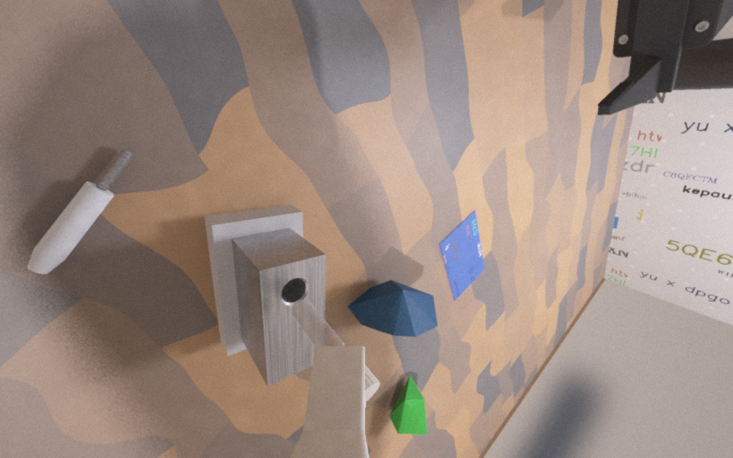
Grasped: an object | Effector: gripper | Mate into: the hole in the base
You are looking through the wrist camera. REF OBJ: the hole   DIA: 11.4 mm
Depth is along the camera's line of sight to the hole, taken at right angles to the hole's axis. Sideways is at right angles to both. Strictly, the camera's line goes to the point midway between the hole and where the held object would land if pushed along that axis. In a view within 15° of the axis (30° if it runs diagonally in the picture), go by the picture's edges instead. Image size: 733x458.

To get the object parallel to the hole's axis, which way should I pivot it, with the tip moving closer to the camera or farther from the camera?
Farther

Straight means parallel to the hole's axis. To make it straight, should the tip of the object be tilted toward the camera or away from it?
The tip should be tilted 15° away from the camera.

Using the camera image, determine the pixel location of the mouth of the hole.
(294, 291)

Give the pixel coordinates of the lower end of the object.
(296, 303)

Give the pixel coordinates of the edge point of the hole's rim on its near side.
(287, 284)

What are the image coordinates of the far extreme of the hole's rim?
(301, 299)

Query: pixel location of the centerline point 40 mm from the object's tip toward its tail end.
(357, 380)

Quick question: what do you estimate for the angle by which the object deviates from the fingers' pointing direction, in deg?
40°

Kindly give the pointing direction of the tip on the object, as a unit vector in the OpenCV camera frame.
[-0.64, -0.52, 0.57]

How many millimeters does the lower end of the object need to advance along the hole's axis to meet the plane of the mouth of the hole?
7.0 mm

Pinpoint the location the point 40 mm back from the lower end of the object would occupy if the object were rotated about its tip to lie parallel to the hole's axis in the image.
(352, 364)

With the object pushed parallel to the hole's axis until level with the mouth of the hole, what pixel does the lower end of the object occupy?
(289, 295)
